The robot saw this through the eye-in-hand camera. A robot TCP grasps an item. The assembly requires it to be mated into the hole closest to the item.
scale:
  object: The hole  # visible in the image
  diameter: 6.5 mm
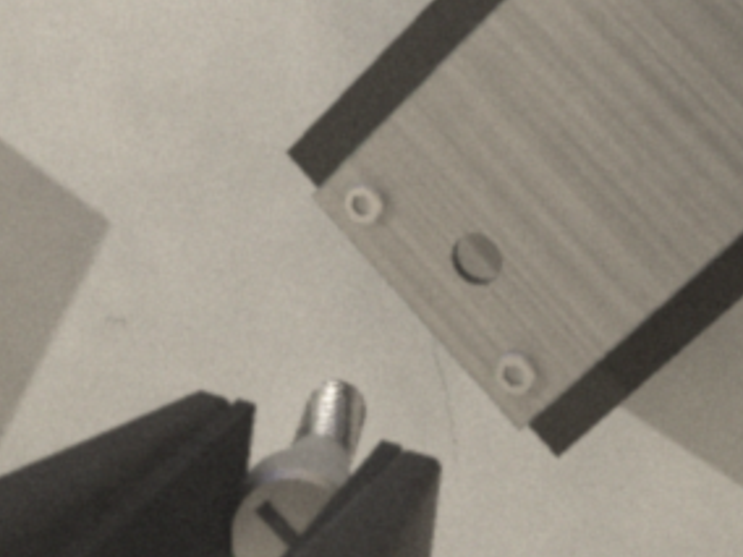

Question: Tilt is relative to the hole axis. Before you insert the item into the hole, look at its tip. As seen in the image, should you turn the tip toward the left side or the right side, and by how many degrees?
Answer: The right side, 15 degrees
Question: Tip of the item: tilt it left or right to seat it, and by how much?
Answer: Right by 15°
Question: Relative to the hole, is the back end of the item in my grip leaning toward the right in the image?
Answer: Yes
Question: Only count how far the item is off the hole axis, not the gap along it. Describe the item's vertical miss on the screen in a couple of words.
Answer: Too far down
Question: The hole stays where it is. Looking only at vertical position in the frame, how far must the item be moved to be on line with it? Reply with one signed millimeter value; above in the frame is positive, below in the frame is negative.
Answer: +2.1 mm
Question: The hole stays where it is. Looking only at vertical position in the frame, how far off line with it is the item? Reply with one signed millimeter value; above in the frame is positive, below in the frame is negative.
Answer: -2.1 mm
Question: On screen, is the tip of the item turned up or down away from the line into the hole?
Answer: down
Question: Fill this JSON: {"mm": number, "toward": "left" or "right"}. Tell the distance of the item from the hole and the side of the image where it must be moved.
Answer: {"mm": 2.4, "toward": "right"}
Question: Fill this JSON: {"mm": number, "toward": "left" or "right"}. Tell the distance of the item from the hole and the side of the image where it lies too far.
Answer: {"mm": 2.4, "toward": "left"}
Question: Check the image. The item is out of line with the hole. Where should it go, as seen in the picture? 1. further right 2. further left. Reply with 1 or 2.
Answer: 1
